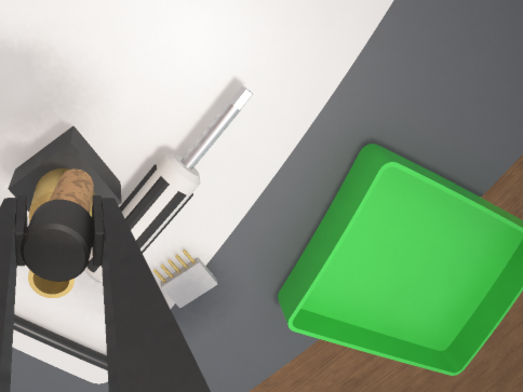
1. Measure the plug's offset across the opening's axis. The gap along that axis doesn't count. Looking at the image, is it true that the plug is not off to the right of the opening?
No
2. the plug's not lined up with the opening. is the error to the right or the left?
to the right
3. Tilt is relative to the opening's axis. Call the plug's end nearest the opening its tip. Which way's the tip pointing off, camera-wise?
Toward the camera.
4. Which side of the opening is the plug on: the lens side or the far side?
the lens side
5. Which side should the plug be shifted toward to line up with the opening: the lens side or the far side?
the far side
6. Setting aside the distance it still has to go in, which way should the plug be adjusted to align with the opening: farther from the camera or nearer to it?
Farther
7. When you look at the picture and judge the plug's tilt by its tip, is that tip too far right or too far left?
The tip is too far right.
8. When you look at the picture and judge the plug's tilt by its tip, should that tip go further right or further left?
The tip should go further left.
